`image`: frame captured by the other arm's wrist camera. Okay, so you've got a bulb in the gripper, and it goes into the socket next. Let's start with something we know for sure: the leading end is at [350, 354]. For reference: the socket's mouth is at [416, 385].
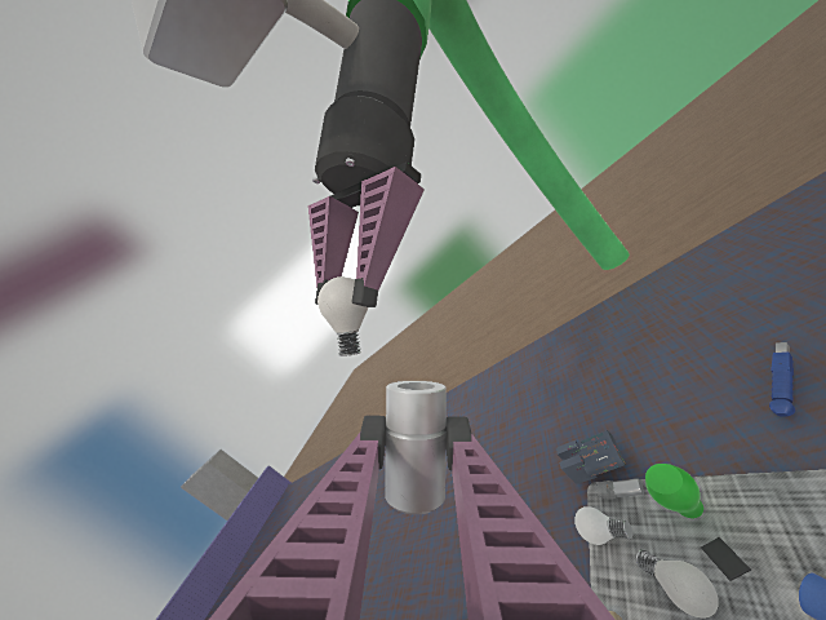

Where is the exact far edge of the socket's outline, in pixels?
[414, 382]
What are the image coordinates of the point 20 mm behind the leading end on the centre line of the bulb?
[346, 320]
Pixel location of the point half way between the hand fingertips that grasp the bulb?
[343, 305]
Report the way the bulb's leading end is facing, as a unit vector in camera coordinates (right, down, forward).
[0.11, 0.99, 0.03]
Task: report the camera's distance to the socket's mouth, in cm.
12.4 cm
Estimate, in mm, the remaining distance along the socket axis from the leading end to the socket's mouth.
7 mm
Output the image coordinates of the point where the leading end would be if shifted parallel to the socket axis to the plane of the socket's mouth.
[349, 365]
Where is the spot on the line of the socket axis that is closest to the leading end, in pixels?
[416, 368]
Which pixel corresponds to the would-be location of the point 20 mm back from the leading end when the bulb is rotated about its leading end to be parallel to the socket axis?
[350, 320]
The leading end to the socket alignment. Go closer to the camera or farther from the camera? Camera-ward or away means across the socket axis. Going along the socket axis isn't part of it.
closer
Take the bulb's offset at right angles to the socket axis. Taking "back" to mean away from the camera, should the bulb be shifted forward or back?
forward
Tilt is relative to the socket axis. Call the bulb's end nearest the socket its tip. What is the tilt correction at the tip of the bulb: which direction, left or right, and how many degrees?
Left, 8°
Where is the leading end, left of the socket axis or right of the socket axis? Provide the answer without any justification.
left
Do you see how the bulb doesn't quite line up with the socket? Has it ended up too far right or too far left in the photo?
It's ended up too far left.
